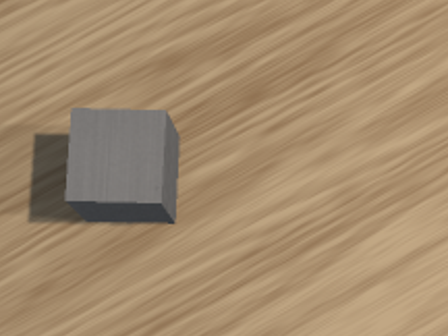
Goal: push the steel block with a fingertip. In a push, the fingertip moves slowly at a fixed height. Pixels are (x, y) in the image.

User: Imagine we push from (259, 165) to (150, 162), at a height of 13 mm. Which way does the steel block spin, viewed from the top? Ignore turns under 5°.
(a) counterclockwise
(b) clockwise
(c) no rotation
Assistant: c
